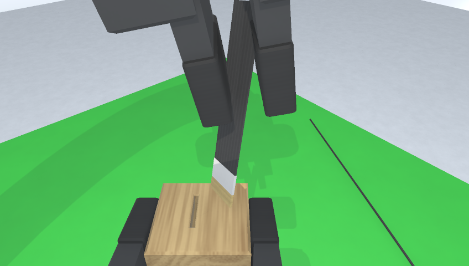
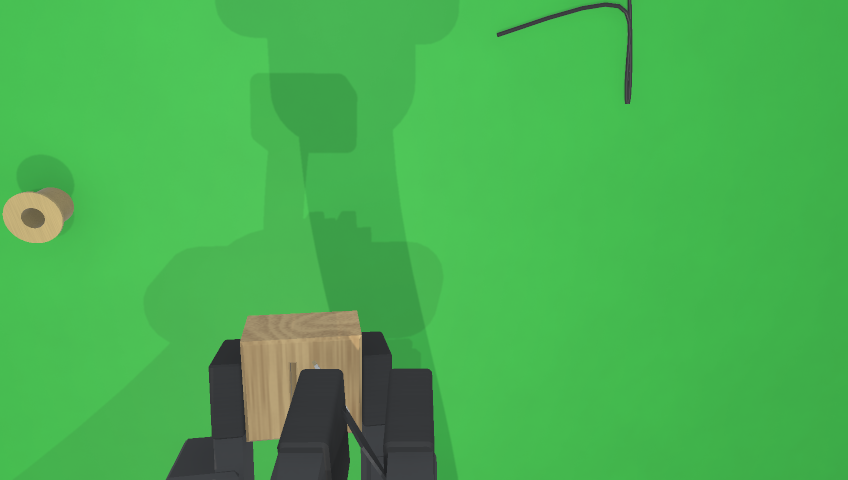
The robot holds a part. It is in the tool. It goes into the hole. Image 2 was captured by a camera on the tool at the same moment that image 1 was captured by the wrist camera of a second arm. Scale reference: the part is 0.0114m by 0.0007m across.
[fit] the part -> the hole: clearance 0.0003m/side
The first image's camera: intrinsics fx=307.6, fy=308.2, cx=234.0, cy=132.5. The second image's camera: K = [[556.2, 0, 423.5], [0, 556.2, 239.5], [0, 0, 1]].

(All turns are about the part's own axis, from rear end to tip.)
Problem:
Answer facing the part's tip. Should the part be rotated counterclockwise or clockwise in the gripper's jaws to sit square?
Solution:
counterclockwise
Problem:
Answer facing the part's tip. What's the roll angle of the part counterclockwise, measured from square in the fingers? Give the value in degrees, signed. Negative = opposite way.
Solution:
-33
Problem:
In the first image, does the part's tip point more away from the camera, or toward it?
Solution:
away
